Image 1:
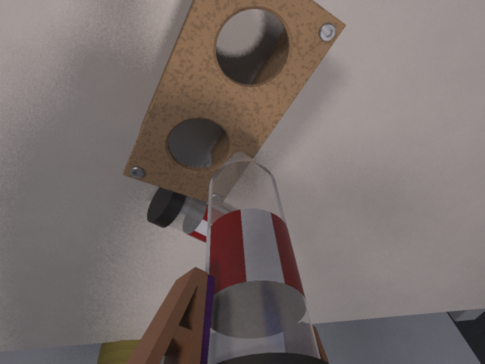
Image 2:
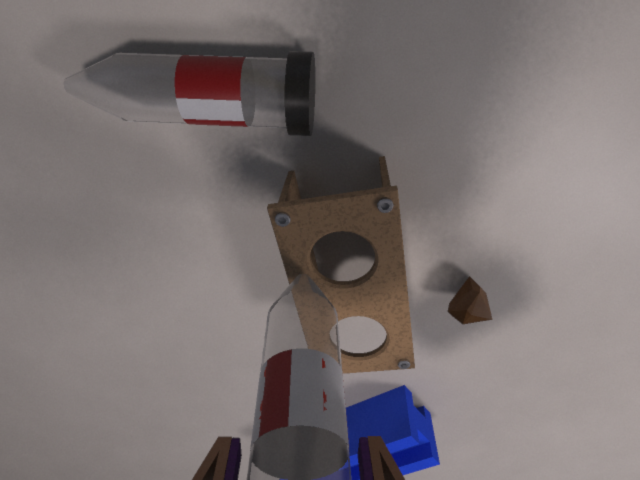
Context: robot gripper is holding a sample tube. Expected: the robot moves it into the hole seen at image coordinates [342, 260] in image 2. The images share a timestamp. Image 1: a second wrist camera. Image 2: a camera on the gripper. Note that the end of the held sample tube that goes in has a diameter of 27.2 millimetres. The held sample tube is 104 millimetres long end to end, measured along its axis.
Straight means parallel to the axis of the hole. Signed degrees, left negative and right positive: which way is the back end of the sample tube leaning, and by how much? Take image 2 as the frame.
+5°
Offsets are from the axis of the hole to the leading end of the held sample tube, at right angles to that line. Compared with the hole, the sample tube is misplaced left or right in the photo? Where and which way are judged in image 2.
Left
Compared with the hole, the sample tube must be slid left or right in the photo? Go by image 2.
Right
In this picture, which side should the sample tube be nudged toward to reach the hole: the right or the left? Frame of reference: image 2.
It should be nudged toward the right.
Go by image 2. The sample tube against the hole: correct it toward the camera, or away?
toward the camera
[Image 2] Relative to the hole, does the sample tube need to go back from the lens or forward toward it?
Forward toward the lens, 9.7 mm.
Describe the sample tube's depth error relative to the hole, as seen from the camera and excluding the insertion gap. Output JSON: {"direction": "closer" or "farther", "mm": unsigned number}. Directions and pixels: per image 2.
{"direction": "farther", "mm": 9.7}
